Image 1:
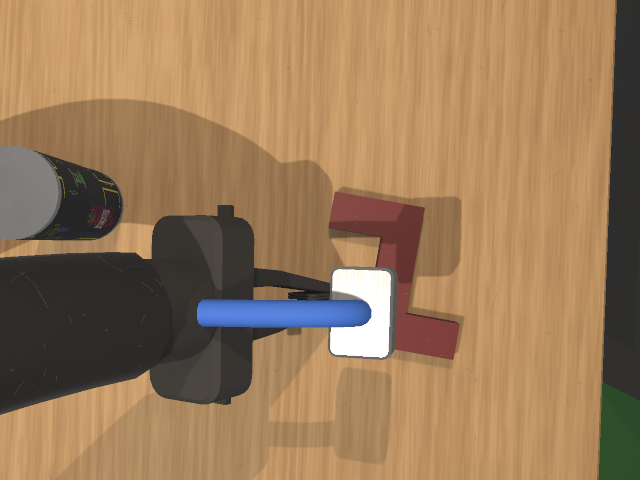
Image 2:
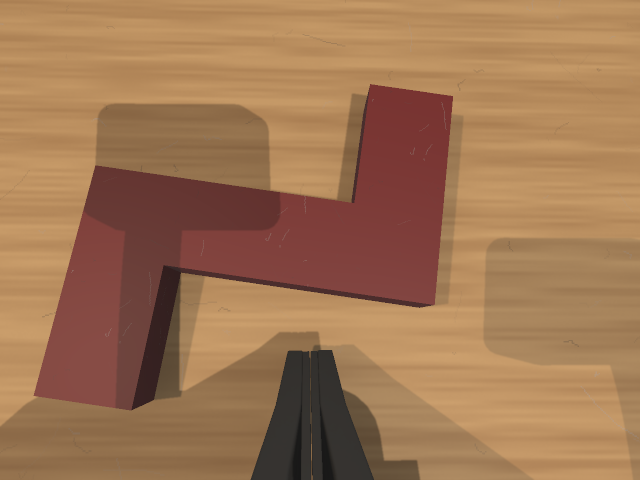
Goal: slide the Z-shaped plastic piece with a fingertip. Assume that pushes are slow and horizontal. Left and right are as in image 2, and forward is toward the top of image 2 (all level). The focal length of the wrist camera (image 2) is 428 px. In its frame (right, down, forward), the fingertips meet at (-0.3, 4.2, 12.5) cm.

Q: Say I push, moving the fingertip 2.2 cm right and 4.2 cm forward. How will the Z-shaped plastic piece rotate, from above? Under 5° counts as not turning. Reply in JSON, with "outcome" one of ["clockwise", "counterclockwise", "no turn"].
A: {"outcome": "counterclockwise"}
